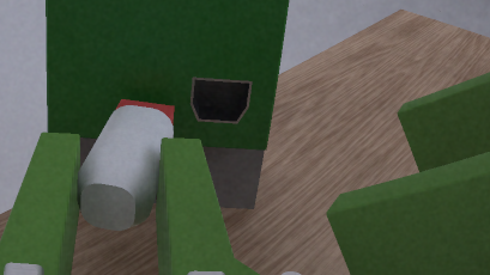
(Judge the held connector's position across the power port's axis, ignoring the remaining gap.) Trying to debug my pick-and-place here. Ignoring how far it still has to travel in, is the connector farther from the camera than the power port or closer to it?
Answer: Farther
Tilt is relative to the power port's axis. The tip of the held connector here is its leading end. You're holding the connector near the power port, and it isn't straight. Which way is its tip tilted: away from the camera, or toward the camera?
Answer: away
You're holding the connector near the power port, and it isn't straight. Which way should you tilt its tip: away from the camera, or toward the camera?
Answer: toward
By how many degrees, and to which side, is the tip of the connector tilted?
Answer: 8° to the right
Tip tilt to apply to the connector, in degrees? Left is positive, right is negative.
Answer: +8°
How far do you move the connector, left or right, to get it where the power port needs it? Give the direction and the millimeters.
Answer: 22.4 mm right
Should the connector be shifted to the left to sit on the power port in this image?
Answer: No
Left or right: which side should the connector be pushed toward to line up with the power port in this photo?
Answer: right
